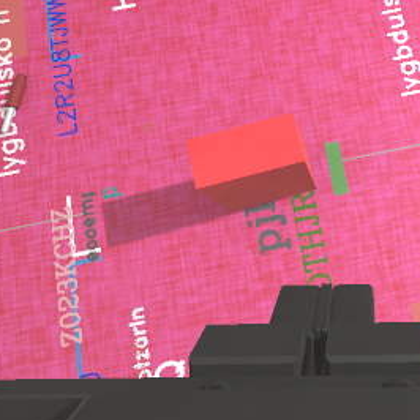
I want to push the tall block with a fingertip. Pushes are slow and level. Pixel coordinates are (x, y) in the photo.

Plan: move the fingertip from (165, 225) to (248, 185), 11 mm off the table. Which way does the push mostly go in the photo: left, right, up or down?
right

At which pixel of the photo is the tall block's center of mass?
(258, 167)

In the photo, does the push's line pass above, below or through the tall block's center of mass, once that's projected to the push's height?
Through it

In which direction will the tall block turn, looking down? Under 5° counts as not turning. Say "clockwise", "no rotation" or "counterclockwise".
no rotation
